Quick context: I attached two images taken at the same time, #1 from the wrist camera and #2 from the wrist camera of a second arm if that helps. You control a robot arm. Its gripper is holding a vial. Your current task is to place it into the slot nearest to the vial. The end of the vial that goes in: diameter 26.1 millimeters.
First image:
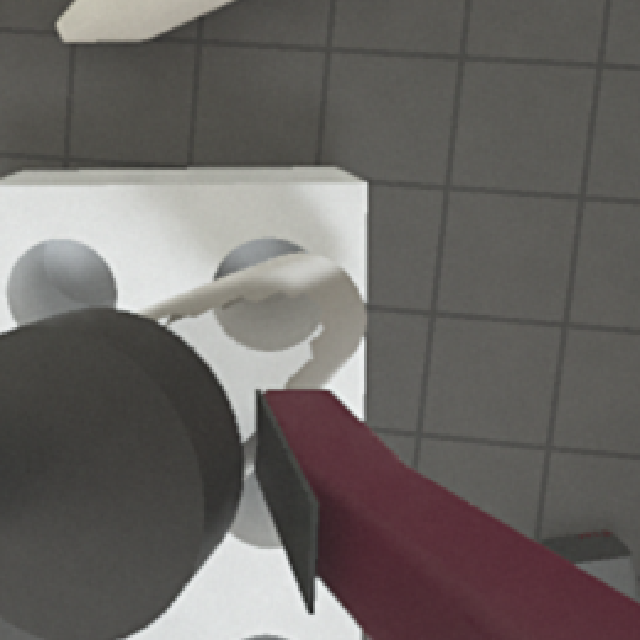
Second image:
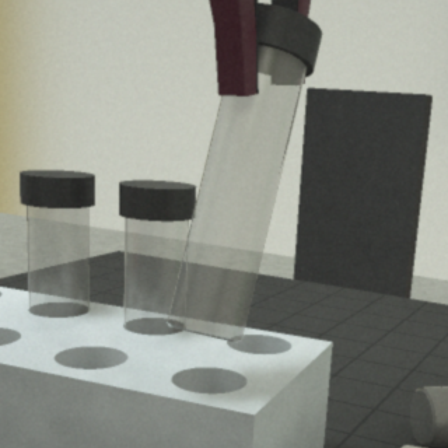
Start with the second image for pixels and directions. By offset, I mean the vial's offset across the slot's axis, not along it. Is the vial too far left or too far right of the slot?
left

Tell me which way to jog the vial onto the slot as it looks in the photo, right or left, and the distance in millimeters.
Right, 3 millimeters

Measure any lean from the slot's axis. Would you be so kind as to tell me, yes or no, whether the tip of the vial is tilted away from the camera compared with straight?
No

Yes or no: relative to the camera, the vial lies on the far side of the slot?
No

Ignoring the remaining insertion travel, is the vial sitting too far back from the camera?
No.

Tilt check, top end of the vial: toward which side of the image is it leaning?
Right

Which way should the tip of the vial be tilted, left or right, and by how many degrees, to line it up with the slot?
Right, 11 degrees
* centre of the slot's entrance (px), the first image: [268, 295]
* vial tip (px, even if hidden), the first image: [303, 314]
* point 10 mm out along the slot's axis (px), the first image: [271, 304]
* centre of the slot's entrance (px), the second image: [209, 379]
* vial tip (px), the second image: [203, 334]
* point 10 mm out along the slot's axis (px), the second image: [210, 353]
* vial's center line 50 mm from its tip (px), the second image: [237, 191]
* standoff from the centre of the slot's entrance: 18 mm
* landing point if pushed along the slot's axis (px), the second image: [201, 385]
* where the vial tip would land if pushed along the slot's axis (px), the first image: [294, 295]
